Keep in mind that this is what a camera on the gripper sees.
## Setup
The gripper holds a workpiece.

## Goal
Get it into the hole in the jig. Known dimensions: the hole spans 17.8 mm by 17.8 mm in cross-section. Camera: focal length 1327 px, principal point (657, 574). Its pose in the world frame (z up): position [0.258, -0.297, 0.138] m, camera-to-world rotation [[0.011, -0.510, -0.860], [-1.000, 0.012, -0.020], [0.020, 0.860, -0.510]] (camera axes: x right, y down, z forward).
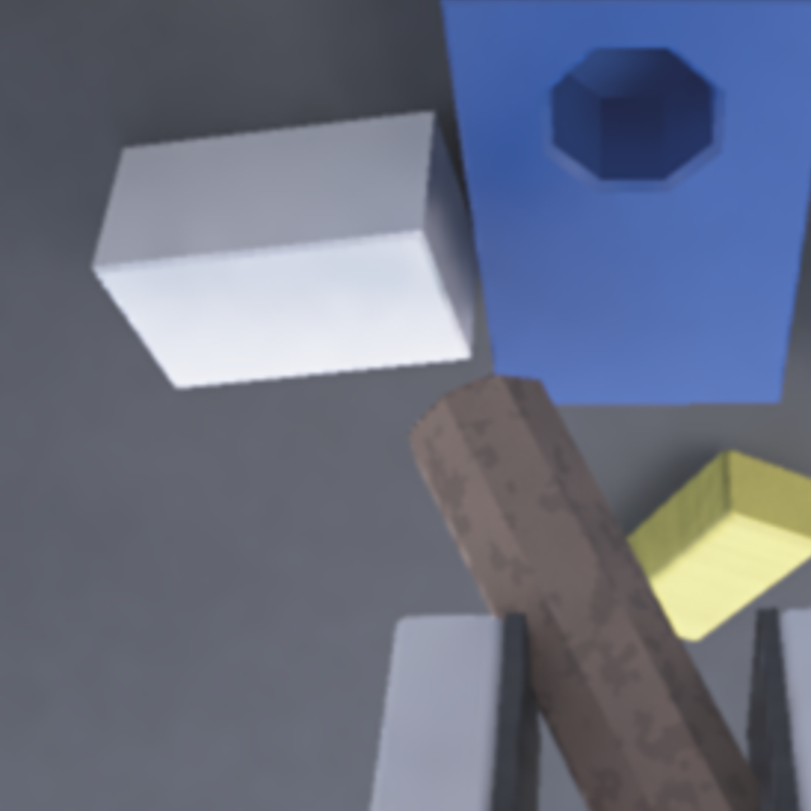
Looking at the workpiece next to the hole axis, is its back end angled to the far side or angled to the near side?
Far side
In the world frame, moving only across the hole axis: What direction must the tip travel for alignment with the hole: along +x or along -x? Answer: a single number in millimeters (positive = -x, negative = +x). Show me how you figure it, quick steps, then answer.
Move right ≈ 16.8 mm, along [-0.08, -1.00, 0.00]
Move to the far side ≈ -25.1 mm, along [-1.00, 0.08, 0.00]
x: 16.8 × -0.08 + -25.1 × -1.0 = 23.8 mm
So: -23.8
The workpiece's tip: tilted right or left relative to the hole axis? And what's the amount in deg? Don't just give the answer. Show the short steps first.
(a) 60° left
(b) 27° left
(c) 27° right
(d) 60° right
Tip at (473, 413)
30 mm back along its center line: (588, 635)
If it were straight, that would be at (459, 644)
The difference has a component of 128.0 px right
At about 9.46 px/mm, that's 128.0 / 9.46 = 13.5 mm
Its back end leans asin(13.5 / 30) = 27° that way, so its tip points left
So: b
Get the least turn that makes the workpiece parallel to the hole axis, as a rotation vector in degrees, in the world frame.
[-26, 10, 0]
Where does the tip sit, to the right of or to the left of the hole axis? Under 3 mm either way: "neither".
Left
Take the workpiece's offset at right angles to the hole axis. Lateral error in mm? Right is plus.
-16.8 mm
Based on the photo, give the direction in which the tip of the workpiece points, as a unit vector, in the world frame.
[0.16, 0.44, -0.88]
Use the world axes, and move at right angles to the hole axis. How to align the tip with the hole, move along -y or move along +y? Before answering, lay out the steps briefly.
Move right ≈ 16.8 mm, along [-0.08, -1.00, 0.00]
Move to the far side ≈ -25.1 mm, along [-1.00, 0.08, 0.00]
y: 16.8 × -1.0 + -25.1 × 0.08 = -18.8 mm
So: -y
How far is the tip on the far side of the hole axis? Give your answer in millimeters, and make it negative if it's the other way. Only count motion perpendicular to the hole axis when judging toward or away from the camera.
25.1
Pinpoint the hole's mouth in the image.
(632, 123)
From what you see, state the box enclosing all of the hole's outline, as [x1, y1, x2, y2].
[549, 53, 716, 186]
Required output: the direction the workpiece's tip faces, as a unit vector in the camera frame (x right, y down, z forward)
[-0.46, -0.84, 0.30]
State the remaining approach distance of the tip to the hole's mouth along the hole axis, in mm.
20.8 mm
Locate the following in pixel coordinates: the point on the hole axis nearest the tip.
(634, 266)
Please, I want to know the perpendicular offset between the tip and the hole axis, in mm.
30.2
